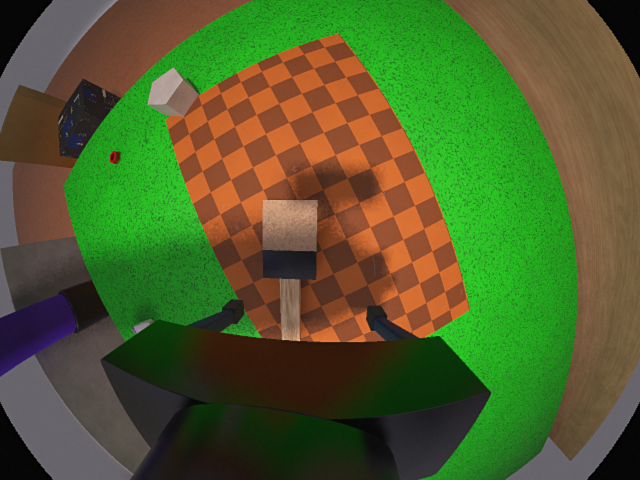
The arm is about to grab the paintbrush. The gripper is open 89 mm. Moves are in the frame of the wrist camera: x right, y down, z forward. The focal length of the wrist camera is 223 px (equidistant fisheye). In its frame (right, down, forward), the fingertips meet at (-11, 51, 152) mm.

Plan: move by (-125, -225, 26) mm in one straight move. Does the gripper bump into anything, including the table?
Yes
